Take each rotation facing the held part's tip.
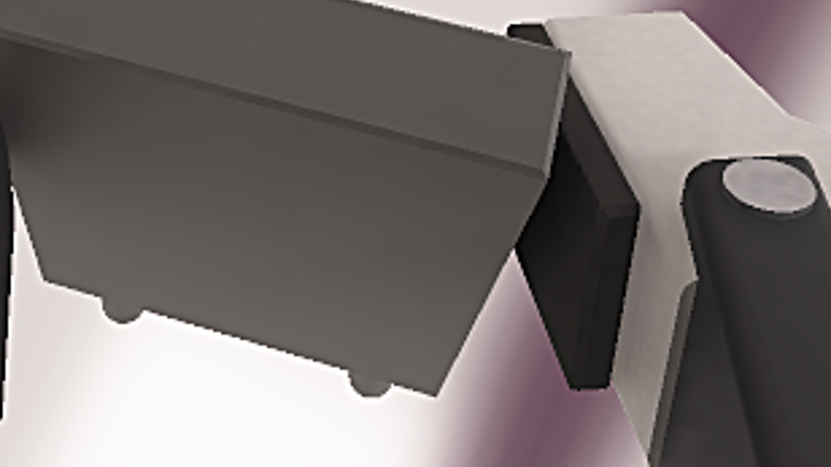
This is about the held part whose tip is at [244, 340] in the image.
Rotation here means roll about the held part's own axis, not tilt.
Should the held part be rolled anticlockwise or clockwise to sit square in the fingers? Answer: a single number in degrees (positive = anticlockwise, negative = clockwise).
-21
